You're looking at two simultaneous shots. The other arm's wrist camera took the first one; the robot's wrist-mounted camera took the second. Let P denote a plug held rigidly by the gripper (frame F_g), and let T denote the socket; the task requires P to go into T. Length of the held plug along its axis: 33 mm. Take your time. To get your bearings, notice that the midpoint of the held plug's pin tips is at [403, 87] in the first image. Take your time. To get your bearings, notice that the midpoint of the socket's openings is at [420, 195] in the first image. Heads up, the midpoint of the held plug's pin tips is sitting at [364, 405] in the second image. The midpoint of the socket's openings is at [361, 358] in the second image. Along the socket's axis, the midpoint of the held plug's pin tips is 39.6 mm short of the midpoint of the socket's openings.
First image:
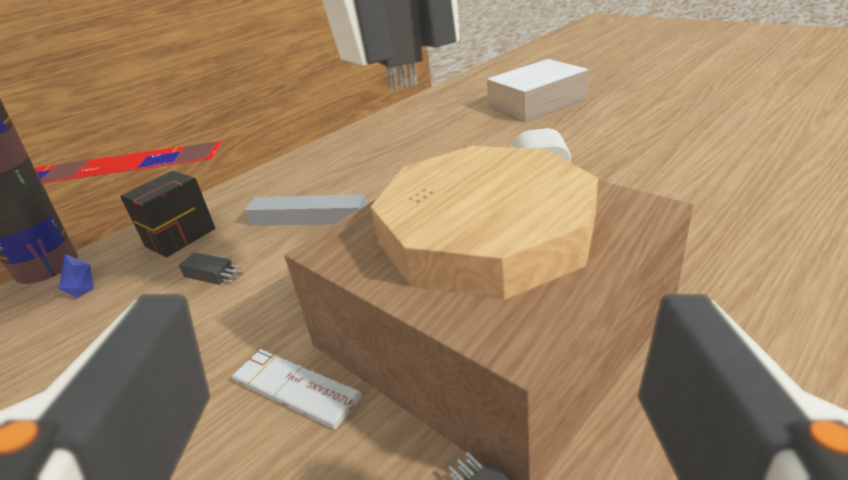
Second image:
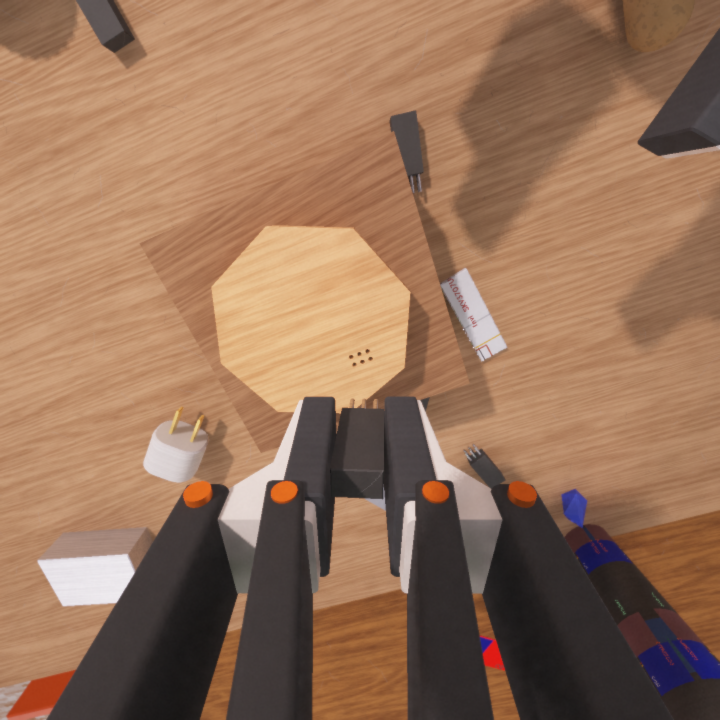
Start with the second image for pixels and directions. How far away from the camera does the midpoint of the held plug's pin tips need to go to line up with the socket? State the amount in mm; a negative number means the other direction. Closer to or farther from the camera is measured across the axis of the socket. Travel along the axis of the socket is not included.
0.2

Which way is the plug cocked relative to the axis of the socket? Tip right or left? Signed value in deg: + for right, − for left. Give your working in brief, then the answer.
Tip at [364, 405]
30 mm back along its center line: [357, 475]
If it were straight, that would be at [365, 471]
The difference has a component of 8.1 px left
At about 4.51 px/mm, that's 8.1 / 4.51 = 1.8 mm
Its rear end leans asin(1.8 / 30) = 3° that way, so its tip points right
Final answer: 3

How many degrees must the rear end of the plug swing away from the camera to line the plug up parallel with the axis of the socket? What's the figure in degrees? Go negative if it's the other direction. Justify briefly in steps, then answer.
Tip at [364, 405]
30 mm back along its center line: [357, 475]
If it were straight, that would be at [365, 471]
The difference has a component of 3.9 px away from the camera
At about 3.68 px/mm, that's 3.9 / 3.68 = 1.1 mm
Its rear end leans asin(1.1 / 30) = 2° that way, so its tip points towards the camera
Final answer: -2

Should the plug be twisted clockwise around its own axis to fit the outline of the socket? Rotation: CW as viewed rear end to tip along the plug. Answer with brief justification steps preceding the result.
Across its tip, its midline runs from [350, 405] to [377, 406]
Matched to the socket, that would run from [351, 409] to [376, 401]
So it's rolled about 21° clockwise
Final answer: No
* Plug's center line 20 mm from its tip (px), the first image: [396, 20]
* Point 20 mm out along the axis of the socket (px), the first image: [413, 143]
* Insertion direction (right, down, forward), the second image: [0.00, -0.37, 0.93]
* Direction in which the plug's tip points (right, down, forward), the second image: [0.06, -0.40, 0.91]
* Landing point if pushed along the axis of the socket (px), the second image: [363, 357]
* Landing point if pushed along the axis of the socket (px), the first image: [418, 196]

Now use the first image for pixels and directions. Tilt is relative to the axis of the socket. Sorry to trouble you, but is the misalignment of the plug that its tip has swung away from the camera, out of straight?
No

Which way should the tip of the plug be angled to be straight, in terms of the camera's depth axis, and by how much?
Away from the camera, 3°

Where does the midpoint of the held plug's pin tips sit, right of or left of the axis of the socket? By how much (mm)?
Left, 0.7 mm
